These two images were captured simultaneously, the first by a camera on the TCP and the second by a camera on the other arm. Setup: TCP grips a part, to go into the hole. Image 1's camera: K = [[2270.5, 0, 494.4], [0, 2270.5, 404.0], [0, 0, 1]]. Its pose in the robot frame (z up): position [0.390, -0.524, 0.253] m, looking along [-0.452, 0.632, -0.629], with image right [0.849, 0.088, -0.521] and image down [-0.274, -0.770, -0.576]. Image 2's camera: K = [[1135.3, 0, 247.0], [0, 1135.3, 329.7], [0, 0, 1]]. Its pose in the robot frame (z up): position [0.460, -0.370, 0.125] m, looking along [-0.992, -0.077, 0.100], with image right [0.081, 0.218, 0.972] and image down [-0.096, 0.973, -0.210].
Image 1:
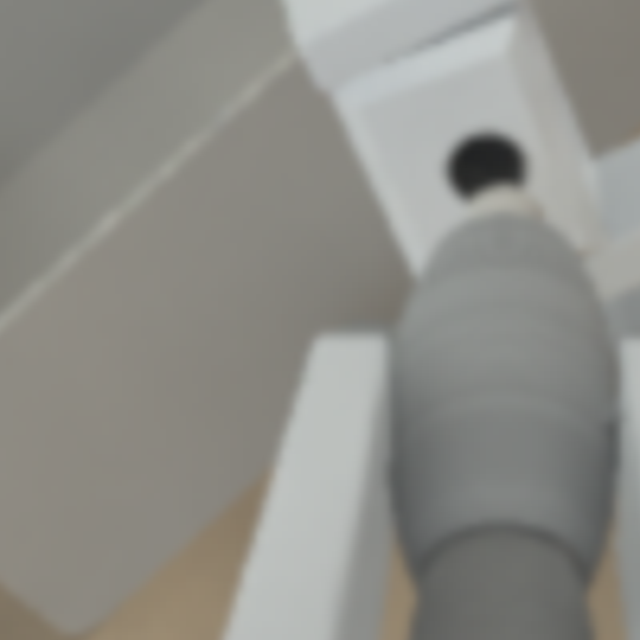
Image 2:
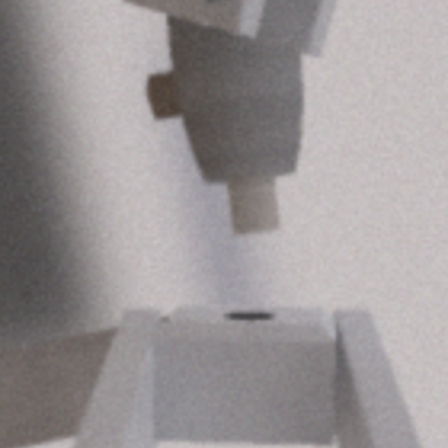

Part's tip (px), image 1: (505, 216)
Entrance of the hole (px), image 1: (487, 169)
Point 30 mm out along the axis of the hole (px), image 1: (506, 346)
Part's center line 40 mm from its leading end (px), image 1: (502, 569)
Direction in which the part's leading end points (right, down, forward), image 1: [0.01, -0.67, 0.74]
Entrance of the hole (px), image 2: (249, 316)
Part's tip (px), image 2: (257, 232)
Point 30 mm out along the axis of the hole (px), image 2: (251, 92)
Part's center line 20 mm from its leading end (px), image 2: (238, 82)
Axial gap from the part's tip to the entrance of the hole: 12 mm
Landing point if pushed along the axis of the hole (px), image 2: (256, 318)
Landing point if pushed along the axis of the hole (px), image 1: (497, 154)
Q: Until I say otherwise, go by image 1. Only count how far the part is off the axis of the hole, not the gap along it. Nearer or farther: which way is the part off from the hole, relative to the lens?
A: Nearer
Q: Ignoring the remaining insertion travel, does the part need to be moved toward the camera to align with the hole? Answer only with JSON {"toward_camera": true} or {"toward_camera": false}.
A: {"toward_camera": false}
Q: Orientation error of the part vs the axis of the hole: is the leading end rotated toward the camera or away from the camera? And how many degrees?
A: Toward, 9°
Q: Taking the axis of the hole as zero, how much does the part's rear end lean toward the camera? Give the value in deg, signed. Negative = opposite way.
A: -9
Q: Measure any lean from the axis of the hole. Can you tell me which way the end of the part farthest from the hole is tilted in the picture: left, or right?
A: Left
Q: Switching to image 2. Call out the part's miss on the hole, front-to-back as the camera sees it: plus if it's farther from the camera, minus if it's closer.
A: -1 mm
